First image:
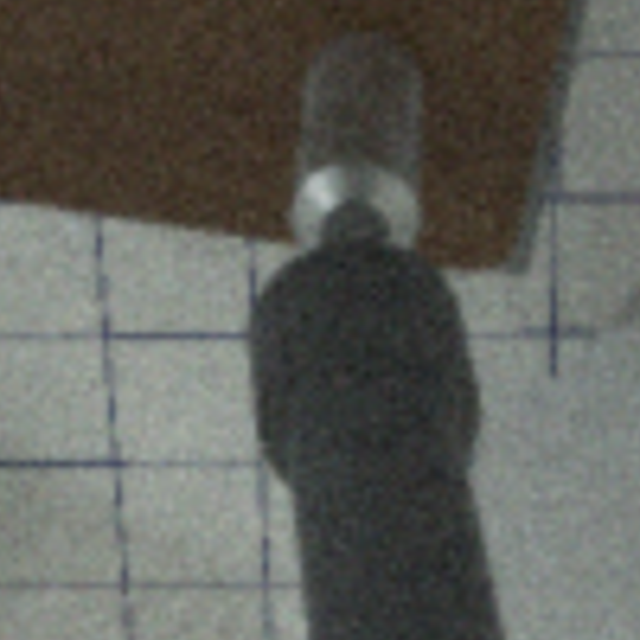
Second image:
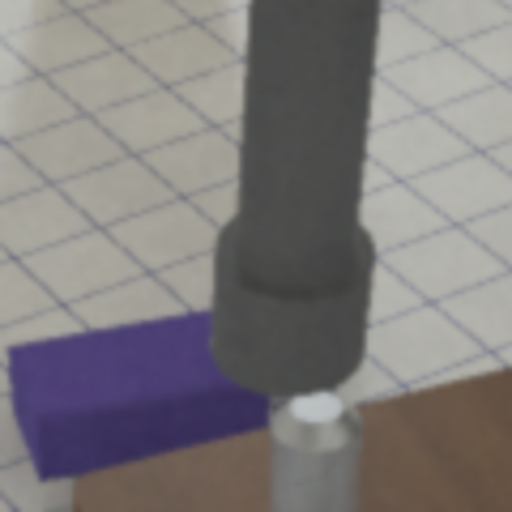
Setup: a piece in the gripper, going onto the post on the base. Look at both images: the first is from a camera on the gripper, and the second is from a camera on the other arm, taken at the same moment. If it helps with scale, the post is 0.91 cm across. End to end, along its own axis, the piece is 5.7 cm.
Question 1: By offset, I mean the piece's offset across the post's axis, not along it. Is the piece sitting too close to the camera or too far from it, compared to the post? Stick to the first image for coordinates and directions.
Too far

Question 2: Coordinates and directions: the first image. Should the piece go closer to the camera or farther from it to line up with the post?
Closer

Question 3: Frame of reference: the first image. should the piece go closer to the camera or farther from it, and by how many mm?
closer to the camera, 3.6 mm

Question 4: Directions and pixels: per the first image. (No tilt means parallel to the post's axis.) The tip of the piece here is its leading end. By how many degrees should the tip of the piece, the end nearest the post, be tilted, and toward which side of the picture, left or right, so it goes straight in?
6° to the right
